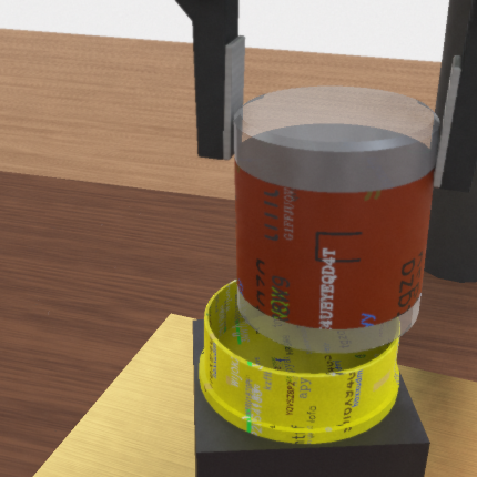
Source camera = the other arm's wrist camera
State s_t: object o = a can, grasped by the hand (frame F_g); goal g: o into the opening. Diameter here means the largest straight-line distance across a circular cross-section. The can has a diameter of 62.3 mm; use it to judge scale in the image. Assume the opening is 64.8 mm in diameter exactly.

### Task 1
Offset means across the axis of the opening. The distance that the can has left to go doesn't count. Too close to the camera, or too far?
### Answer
Too far.
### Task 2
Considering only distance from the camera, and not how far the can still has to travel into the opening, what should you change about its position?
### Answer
Move it closer to the camera
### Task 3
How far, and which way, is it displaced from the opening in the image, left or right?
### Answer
8 mm right
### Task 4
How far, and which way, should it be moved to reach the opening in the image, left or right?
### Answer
8 mm left
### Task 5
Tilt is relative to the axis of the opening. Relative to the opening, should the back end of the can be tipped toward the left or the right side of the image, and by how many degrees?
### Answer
Toward the right side, 2 degrees
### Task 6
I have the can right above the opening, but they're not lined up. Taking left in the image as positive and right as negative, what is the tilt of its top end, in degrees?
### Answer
2°
